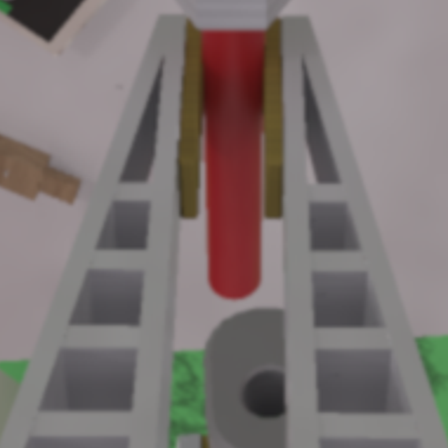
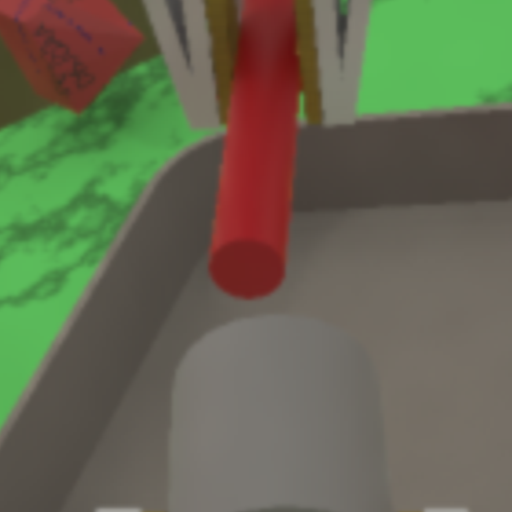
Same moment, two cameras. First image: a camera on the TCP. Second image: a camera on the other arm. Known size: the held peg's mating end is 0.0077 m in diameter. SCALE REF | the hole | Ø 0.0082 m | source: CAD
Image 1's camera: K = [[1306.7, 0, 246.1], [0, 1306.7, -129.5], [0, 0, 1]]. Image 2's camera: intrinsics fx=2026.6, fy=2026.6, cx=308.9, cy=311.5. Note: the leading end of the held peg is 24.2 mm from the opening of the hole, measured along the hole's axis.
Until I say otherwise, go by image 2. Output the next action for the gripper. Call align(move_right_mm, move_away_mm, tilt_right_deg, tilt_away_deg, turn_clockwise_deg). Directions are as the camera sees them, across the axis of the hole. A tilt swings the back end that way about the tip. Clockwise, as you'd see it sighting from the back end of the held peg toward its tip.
align(3.1, -1.9, -5, 3, 0)
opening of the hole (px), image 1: (269, 391)
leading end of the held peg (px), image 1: (234, 277)
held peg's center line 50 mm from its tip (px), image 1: (232, 15)
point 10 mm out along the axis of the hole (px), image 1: (264, 349)
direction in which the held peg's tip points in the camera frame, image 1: [0.00, 0.81, 0.59]
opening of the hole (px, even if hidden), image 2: (284, 408)
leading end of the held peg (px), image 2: (247, 269)
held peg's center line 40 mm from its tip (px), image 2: (270, 53)
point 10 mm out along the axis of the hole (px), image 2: (281, 340)
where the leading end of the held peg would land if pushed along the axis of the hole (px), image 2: (250, 426)
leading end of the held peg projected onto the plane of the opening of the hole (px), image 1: (248, 382)
